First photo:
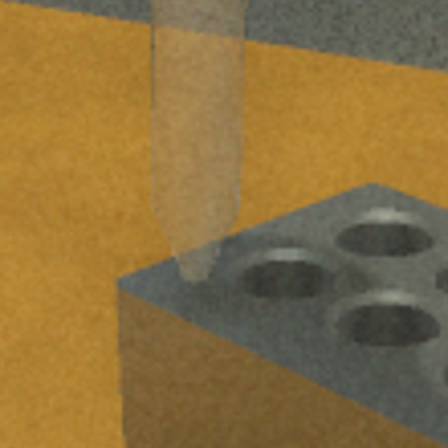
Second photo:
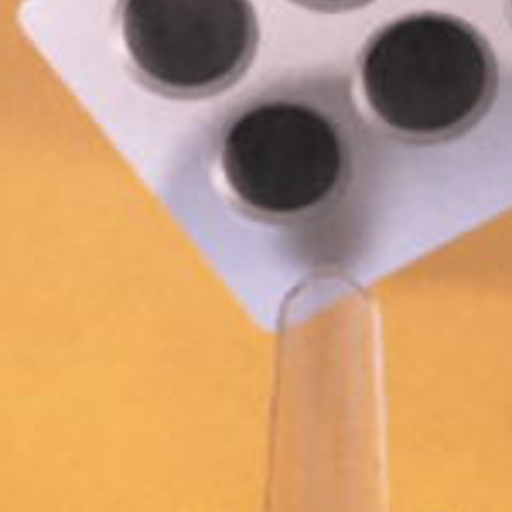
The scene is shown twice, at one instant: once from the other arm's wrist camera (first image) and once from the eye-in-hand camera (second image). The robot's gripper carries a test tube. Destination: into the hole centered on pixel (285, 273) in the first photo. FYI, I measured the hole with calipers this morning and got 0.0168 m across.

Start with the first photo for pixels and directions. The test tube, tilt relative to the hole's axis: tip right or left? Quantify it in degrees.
Left, 2°
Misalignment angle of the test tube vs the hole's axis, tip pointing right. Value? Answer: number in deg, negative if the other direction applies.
-2
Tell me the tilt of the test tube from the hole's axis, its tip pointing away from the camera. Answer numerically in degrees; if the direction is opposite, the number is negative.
-1
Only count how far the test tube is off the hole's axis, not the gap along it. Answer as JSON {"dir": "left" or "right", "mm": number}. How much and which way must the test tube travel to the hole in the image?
{"dir": "right", "mm": 14.6}
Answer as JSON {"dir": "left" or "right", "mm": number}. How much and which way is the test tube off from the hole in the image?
{"dir": "left", "mm": 14.6}
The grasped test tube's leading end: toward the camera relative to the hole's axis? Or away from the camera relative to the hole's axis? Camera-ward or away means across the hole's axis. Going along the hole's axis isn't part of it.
Toward
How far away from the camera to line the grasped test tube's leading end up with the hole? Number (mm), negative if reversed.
9.3
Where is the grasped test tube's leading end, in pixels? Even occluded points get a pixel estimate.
[195, 278]
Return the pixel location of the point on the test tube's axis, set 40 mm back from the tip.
[198, 32]
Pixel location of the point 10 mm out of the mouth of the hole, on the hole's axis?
[285, 216]
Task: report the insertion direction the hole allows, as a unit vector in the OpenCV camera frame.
[0.00, 0.87, 0.50]
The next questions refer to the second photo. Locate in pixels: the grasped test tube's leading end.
[329, 276]
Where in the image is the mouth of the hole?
[280, 164]
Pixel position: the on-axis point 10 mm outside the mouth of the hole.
[279, 198]
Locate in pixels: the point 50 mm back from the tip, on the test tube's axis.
[325, 490]
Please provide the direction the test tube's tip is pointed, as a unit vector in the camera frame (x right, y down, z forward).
[0.04, -0.49, 0.87]
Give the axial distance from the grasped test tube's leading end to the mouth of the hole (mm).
3.7 mm
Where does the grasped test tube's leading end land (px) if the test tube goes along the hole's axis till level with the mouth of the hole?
[329, 262]
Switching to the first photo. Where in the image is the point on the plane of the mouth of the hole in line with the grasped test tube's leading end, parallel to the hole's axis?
[195, 299]
